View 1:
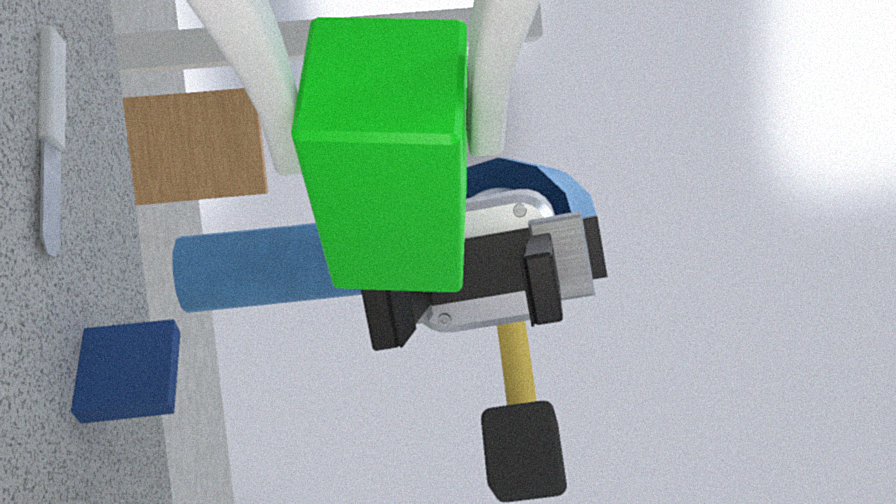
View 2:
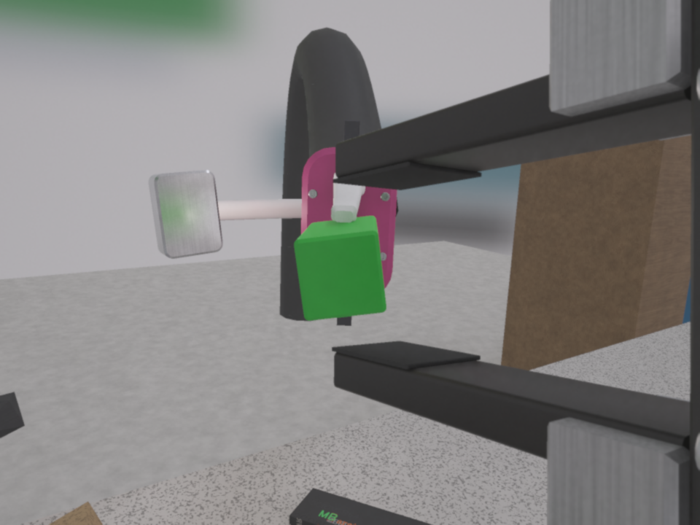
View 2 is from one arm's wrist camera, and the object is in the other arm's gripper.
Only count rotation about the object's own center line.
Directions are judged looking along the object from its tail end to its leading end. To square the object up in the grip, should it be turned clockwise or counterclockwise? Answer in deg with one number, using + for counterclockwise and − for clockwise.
+9

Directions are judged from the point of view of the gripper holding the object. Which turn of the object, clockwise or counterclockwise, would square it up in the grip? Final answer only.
counterclockwise

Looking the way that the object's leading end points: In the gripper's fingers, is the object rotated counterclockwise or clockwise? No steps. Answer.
clockwise

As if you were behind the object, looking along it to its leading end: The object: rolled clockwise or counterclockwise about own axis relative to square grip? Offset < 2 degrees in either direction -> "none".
clockwise
